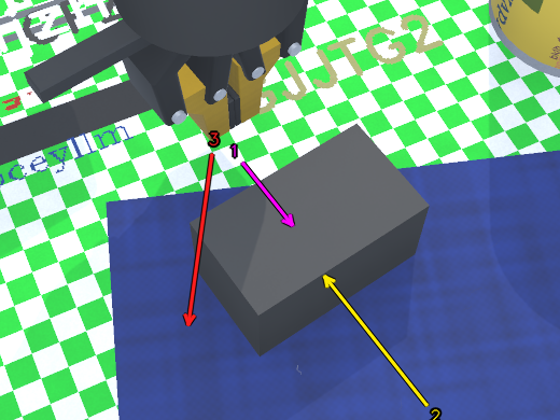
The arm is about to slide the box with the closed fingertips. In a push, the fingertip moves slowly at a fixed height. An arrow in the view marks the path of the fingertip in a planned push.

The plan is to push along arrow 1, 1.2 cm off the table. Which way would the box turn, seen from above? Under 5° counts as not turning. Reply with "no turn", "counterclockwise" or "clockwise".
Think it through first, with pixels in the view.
The push goes from (243, 163) to (292, 224).
In the view, it goes mostly down.
The center of mass is at (308, 239). Projected to the push's height, it's at (307, 246).
The push's line passes through the center of mass.
Pushing down, through the center of mass, slides it with almost no turn.
Answer: no turn
